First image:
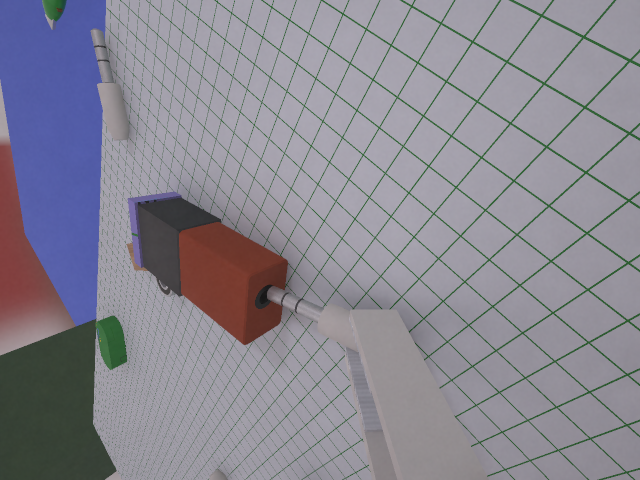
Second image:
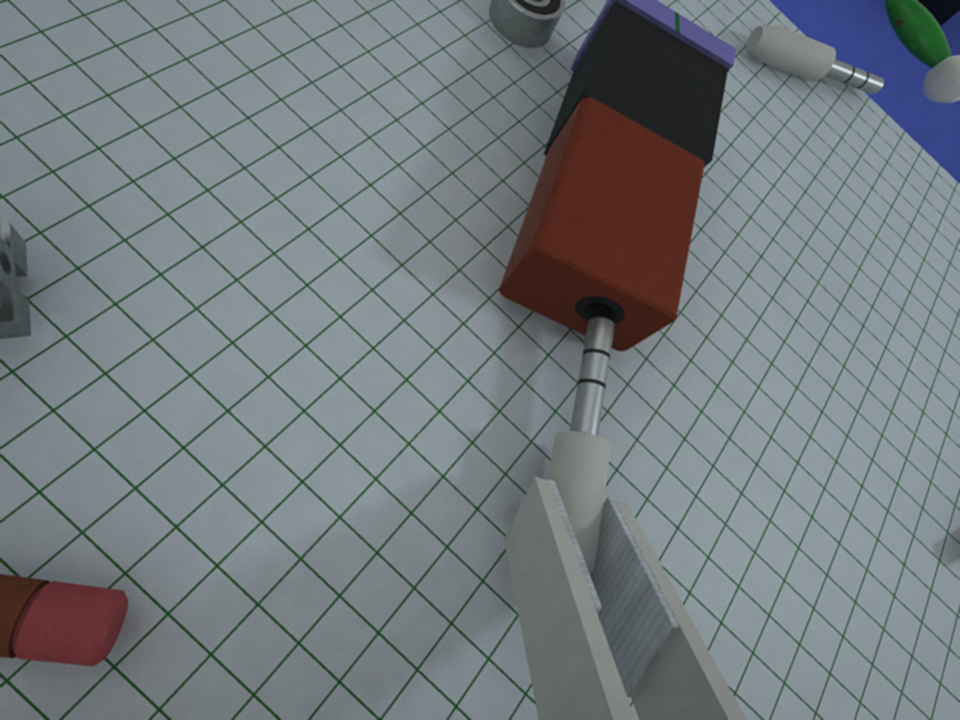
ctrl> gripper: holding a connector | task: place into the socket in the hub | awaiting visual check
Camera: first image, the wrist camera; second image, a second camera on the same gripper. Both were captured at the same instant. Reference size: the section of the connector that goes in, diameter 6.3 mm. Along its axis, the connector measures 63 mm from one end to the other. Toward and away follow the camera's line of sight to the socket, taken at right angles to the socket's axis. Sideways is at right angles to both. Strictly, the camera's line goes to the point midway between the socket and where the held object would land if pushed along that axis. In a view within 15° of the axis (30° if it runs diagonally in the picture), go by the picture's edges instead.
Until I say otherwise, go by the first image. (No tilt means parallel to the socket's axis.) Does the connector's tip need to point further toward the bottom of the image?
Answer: No
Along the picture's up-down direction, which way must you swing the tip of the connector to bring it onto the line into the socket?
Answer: Upward
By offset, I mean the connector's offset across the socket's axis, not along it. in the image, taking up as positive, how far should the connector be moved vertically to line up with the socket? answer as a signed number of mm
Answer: -2.8 mm
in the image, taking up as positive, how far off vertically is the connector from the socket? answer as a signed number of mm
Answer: +2.8 mm
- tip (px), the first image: (270, 292)
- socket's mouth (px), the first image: (265, 296)
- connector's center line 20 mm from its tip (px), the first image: (306, 308)
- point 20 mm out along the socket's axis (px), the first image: (299, 319)
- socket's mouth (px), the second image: (599, 310)
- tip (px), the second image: (601, 320)
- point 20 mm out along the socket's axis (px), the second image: (580, 384)
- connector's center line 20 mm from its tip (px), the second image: (589, 397)
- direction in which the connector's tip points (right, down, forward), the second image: [0.22, -0.91, 0.36]
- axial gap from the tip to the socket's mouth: 0.0008 m
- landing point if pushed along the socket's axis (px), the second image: (602, 317)
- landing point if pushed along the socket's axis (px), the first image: (269, 291)
